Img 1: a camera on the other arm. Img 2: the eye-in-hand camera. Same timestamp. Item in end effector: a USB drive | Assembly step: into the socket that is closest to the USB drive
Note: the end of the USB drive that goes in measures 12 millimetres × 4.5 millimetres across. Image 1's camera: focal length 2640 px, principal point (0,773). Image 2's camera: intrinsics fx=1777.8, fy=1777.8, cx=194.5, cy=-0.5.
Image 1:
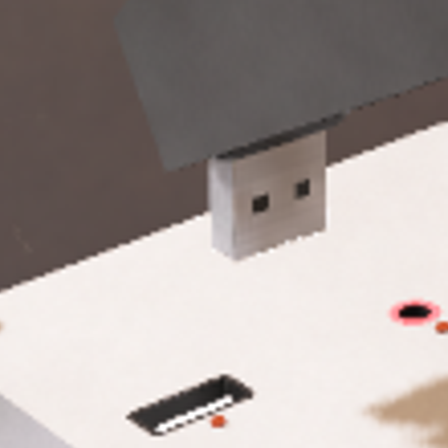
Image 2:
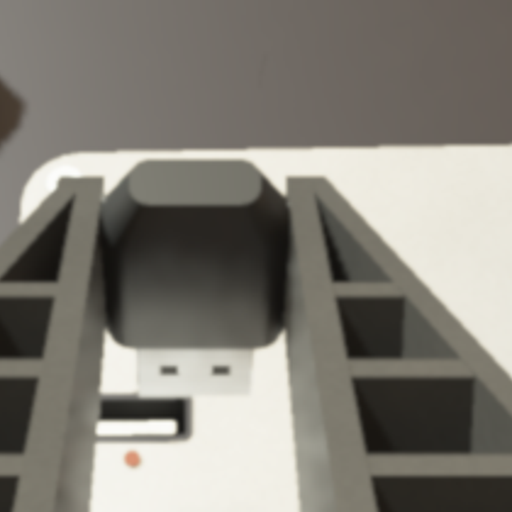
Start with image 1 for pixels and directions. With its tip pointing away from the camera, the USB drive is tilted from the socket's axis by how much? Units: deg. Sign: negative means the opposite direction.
-1
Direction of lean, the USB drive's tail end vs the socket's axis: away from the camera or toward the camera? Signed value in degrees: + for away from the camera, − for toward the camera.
1
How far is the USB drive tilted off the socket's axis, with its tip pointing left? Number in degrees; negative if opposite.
2
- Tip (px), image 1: (269,239)
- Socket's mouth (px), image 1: (191,405)
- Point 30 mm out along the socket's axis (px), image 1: (172,153)
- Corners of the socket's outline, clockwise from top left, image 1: (133,415), (224,378), (249,394), (157,432)
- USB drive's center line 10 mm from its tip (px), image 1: (267,151)
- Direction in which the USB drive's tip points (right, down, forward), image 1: [0.08, 0.80, 0.60]
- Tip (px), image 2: (195,377)
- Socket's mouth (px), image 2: (133,417)
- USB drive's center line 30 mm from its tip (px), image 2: (195,219)
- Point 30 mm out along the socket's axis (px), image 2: (116,280)
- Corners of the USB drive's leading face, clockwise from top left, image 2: (138,358), (251,358), (252,397), (137,397)
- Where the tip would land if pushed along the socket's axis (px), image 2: (200,461)
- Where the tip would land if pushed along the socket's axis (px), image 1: (277,400)
